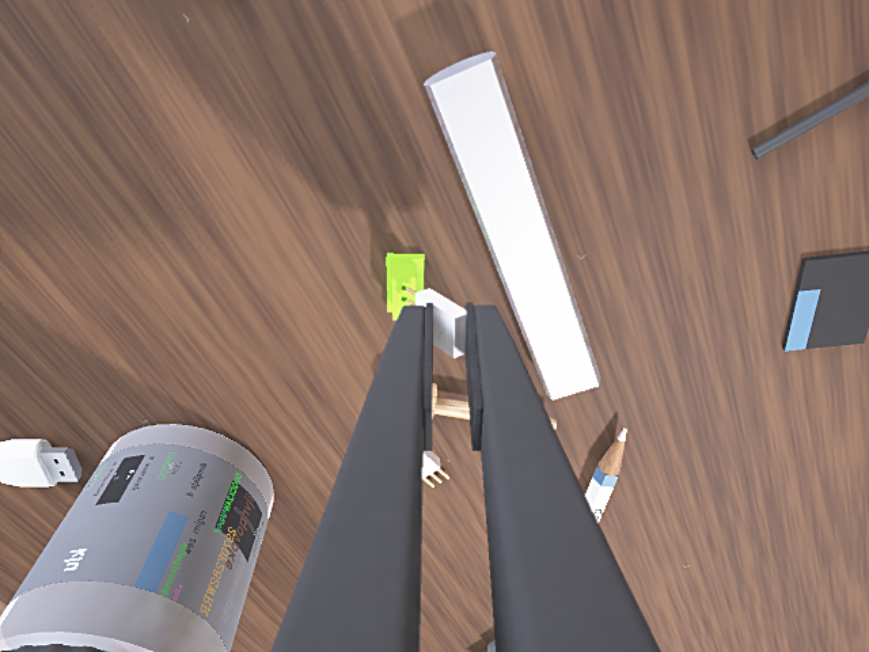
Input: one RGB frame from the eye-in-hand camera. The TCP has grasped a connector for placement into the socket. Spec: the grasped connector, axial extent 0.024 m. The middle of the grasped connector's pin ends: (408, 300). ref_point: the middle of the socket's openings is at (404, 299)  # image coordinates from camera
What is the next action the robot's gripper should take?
Swing the connector's back end 34 degrees to the left and 8 degrees further from the camera, pivoting on its tip. Move the connector 1 mm to the left and 2 mm further from the camera. Then slide it straight in.

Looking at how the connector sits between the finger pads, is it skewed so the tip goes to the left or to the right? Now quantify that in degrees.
34 degrees left
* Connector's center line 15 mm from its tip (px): (440, 321)
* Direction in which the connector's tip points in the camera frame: [-0.57, -0.38, 0.73]
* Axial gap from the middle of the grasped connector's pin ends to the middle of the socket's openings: 5 mm
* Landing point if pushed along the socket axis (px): (409, 292)
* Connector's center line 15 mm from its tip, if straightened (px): (406, 330)
